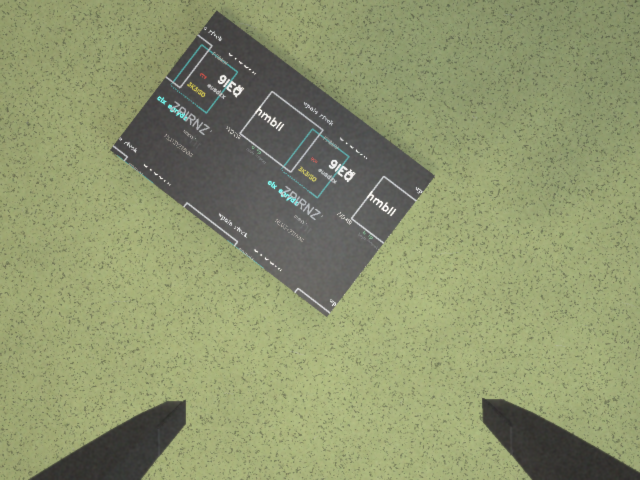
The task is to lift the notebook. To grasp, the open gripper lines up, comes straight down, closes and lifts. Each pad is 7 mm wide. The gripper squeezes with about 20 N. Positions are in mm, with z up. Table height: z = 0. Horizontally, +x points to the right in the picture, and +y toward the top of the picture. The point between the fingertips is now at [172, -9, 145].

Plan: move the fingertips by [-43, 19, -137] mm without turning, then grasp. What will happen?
A finger hits the notebook on the way in.

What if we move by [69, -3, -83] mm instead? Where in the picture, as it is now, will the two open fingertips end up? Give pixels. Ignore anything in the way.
[392, 360] and [584, 358]

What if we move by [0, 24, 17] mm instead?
[167, 339] and [501, 336]

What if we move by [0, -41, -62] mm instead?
[228, 462] and [437, 461]

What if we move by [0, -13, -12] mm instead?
[197, 439] and [470, 438]
